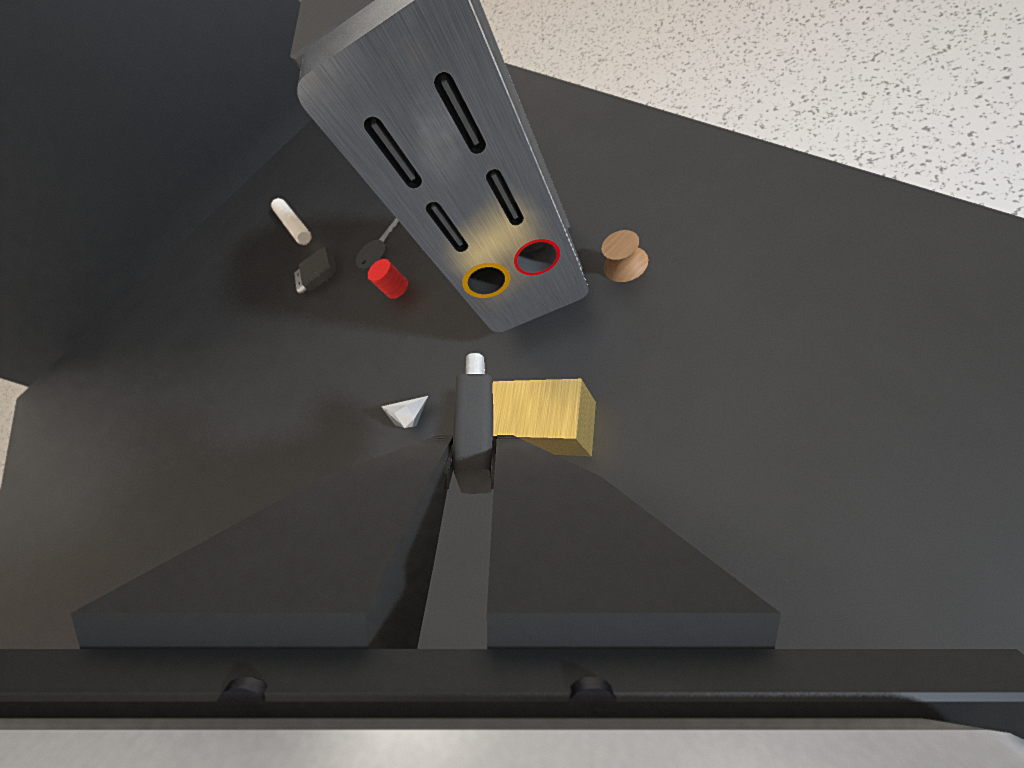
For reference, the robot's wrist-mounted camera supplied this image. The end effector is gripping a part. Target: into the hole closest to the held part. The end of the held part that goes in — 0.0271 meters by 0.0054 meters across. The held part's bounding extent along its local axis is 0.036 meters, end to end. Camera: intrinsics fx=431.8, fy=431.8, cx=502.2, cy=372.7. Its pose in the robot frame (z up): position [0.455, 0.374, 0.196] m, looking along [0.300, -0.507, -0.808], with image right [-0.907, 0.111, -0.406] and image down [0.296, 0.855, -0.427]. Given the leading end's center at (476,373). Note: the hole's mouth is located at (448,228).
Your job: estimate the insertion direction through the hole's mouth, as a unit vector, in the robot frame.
[0.06, -1.00, 0.00]

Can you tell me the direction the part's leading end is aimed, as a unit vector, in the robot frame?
[-0.11, -0.99, 0.00]

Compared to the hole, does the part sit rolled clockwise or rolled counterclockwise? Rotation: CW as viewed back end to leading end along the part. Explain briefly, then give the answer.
Across its leading end, its midline runs from (468,373) to (485,373)
Matched to the hole, that would run from (469,375) to (484,372)
So it's rolled about 24° clockwise
Answer: clockwise

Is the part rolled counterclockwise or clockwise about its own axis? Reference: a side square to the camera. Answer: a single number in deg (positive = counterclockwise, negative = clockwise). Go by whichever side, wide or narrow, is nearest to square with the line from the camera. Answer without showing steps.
4

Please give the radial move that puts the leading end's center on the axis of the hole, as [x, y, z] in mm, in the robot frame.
[-0.1, 0.0, 5.2]

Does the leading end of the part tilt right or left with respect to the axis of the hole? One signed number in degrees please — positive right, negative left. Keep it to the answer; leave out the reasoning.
9

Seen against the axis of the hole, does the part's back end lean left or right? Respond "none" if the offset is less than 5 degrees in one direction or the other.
left

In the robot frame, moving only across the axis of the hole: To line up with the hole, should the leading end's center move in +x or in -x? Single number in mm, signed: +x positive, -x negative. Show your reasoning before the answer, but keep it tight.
Move right ≈ -1.9 mm, along [-0.92, -0.06, -0.39]
Move away from the camera ≈ -4.8 mm, along [0.39, 0.02, -0.92]
x: -1.9 × -0.92 + -4.8 × 0.39 = -0.1 mm
Answer: -0.1

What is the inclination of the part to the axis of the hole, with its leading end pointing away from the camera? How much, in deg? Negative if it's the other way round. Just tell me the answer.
-4

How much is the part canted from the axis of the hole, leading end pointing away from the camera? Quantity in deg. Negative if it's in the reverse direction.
-4

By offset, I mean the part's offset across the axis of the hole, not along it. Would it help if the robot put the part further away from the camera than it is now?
No

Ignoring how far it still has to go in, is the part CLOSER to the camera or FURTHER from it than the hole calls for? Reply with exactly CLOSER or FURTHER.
FURTHER

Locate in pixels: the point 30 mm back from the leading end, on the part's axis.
(474,463)

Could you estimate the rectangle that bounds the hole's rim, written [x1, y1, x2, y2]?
[422, 199, 470, 253]

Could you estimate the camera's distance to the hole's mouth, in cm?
18.4 cm

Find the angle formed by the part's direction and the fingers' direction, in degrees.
49 degrees

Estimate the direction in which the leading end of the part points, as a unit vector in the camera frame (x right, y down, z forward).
[-0.01, -0.88, 0.47]

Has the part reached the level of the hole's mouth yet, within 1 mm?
no

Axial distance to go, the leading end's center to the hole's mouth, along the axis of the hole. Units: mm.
67.0 mm

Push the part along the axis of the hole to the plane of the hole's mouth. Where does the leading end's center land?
(454,237)

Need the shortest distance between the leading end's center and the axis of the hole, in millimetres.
5.2 mm

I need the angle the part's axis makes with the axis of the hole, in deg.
10 degrees
